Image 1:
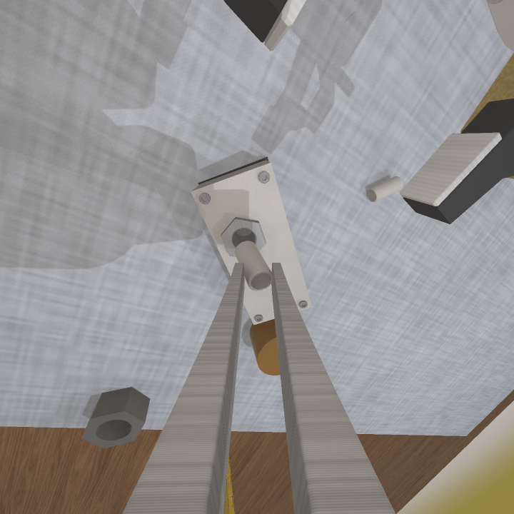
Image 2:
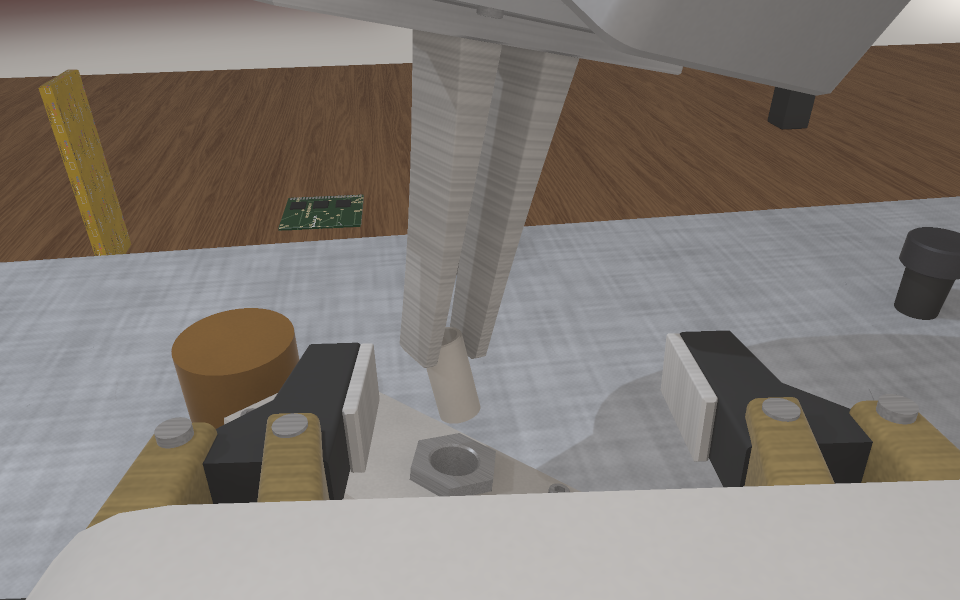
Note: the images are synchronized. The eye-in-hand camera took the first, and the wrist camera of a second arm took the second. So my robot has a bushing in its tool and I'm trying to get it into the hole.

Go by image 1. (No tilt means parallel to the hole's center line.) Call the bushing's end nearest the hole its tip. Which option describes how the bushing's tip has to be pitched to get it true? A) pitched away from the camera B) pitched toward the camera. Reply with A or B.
A
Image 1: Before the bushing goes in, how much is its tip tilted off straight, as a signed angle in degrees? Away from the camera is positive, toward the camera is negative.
-10.4°
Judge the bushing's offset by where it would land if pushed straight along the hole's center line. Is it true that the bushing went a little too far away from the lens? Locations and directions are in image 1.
No
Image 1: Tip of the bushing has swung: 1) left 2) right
1
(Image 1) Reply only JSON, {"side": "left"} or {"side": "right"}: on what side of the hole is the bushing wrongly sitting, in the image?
{"side": "right"}
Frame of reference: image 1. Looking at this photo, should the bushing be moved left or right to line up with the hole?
It should be moved left.
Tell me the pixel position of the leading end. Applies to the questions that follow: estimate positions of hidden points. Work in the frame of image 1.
(245, 250)
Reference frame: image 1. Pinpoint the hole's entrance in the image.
(243, 240)
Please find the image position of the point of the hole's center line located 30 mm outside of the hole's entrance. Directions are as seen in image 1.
(244, 265)
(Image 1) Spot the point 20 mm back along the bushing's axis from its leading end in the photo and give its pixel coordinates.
(258, 276)
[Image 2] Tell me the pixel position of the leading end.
(460, 411)
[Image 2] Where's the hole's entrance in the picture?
(454, 459)
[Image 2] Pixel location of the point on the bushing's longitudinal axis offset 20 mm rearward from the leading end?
(442, 346)
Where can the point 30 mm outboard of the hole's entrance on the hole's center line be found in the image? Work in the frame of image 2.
(464, 365)
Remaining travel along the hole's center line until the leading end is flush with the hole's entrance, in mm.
17 mm
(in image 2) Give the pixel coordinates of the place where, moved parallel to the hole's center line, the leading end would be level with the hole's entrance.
(454, 462)
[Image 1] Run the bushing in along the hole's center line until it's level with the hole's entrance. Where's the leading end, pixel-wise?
(245, 237)
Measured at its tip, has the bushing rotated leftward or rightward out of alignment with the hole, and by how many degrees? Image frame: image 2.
Rightward, 18.3°
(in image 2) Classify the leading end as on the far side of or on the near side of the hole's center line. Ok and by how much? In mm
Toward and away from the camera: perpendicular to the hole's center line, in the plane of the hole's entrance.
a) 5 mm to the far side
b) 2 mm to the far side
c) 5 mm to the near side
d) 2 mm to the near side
d
